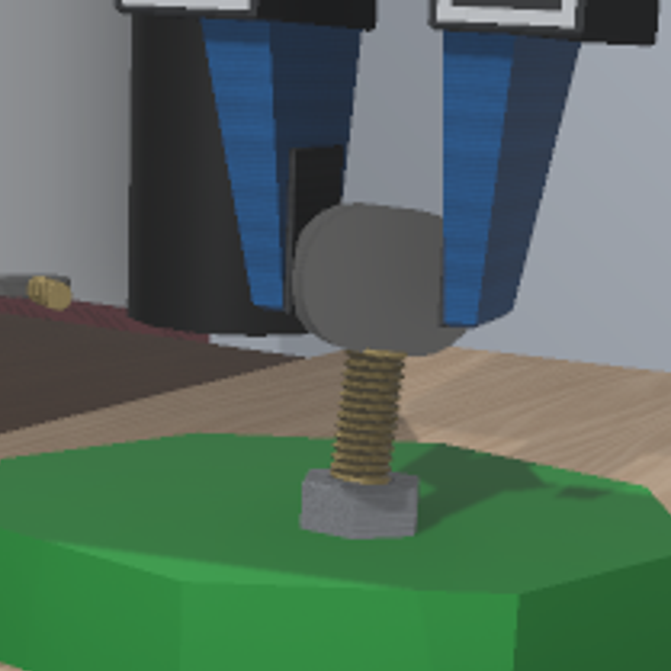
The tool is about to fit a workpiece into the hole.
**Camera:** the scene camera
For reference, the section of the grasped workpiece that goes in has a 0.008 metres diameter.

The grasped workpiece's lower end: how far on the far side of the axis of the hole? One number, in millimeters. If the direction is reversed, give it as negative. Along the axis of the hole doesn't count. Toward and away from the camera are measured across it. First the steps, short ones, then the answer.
Lower end at [359, 478], hole at [361, 478]
Gap along the axis ≈ 2.0 mm
Pushed straight in, it lands at [358, 494]
Its miss has a component of 16.2 px to the near side
Scale that way ≈ 1.58 px/mm
Offset = 16.2 / 1.58 = 10.3 mm
Answer: -10.3
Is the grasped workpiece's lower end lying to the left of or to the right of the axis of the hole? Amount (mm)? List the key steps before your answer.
Lower end at [359, 478], hole at [361, 478]
Gap along the axis ≈ 2.0 mm
Pushed straight in, it lands at [358, 494]
Its miss has a component of 2.7 px left
Scale that way ≈ 7.81 px/mm
Offset = 2.7 / 7.81 = 0.3 mm
Answer: 0.3 mm left
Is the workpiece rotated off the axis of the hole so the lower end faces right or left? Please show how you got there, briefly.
Lower end at [359, 478]
30 mm back along its center line: [392, 234]
If it were straight, that would be at [371, 233]
The difference has a component of 21.0 px right
At about 8.27 px/mm, that's 21.0 / 8.27 = 2.5 mm
Its top leans asin(2.5 / 30) = 5° that way, so its lower end points left
Answer: left
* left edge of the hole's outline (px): [328, 476]
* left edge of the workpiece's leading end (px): [328, 474]
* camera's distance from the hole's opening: 27.2 cm
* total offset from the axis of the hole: 10.2 mm
